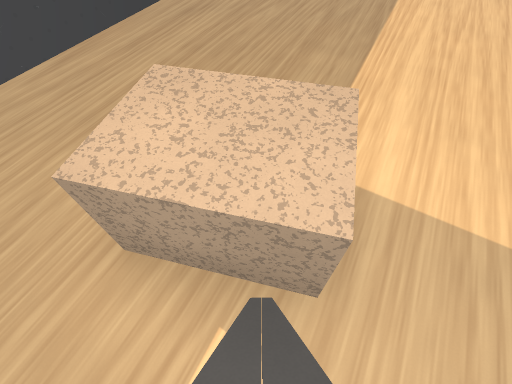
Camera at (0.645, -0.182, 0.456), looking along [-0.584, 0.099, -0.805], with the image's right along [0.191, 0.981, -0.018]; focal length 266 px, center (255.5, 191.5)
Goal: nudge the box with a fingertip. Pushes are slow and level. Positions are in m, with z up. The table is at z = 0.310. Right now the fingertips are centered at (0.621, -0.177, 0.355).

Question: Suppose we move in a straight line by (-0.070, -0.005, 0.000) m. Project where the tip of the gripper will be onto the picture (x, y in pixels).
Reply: (223, 164)

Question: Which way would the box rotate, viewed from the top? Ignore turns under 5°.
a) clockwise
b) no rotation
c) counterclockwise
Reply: b

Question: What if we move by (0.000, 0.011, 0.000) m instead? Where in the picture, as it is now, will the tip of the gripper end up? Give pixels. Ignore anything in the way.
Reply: (291, 297)

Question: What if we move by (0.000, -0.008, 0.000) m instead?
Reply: (238, 308)

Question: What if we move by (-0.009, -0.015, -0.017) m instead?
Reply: (222, 300)

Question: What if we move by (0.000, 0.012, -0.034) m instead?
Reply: (285, 317)

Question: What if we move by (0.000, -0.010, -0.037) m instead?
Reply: (241, 328)

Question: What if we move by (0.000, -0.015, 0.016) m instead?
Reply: (212, 301)
